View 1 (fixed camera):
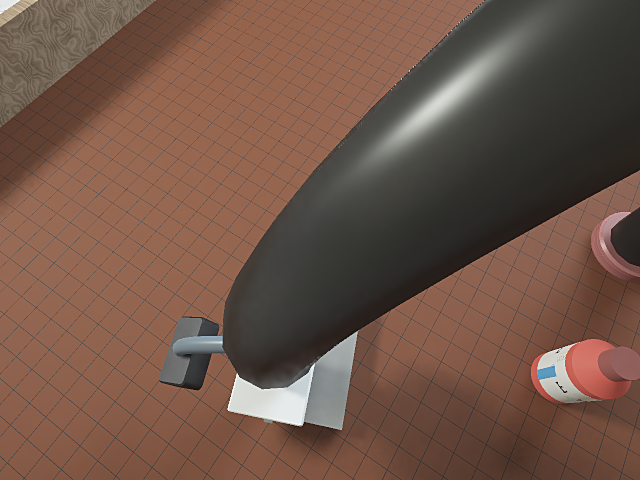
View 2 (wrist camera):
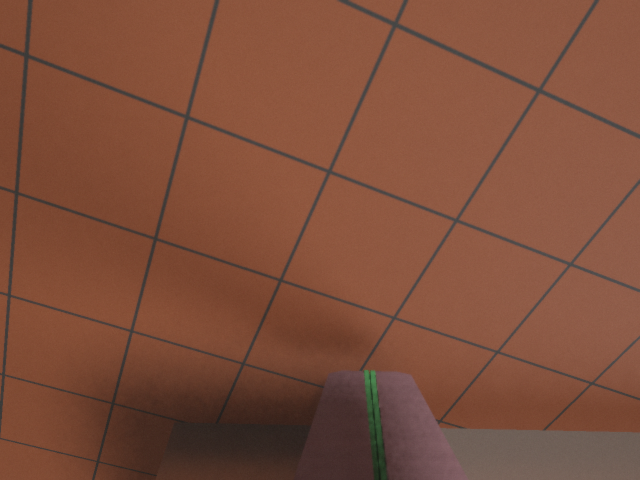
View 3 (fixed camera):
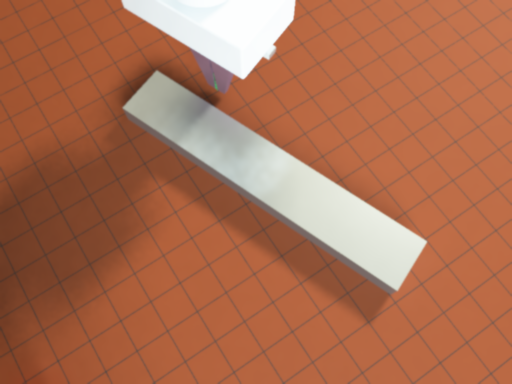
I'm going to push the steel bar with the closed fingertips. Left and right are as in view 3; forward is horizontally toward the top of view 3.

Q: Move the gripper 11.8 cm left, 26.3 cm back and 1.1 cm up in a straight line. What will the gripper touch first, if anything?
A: The steel bar
